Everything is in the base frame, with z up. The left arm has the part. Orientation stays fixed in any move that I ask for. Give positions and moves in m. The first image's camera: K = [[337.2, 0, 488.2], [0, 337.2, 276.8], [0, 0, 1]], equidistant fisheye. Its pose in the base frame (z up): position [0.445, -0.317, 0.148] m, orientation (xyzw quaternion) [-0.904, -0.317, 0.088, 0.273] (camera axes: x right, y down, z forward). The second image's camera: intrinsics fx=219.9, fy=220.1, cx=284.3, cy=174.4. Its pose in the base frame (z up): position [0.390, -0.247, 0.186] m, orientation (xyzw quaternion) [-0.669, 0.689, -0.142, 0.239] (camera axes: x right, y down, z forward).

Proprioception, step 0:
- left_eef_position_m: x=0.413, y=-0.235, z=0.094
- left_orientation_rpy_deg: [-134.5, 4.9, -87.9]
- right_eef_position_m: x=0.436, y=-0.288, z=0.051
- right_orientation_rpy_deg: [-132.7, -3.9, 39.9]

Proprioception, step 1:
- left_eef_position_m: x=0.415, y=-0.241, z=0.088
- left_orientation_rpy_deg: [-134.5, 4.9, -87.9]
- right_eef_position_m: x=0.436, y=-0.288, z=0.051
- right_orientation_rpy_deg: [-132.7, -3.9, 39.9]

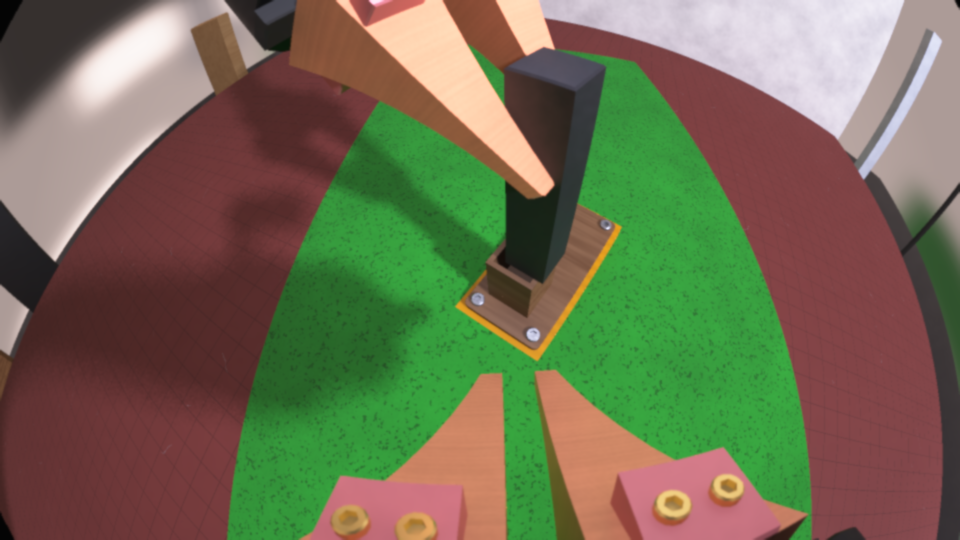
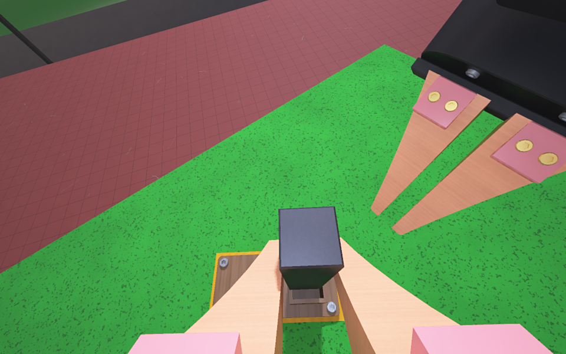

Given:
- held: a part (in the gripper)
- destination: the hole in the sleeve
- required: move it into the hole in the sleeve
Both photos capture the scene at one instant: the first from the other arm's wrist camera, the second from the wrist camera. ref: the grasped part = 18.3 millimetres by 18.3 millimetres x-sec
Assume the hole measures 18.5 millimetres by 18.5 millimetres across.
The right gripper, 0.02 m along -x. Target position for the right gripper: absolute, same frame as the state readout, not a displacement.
x=0.416, y=-0.288, z=0.051
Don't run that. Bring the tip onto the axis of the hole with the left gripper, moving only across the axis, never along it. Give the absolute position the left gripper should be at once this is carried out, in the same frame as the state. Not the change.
x=0.410, y=-0.243, z=0.088
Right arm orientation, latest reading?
[-132.7, -3.9, 39.9]
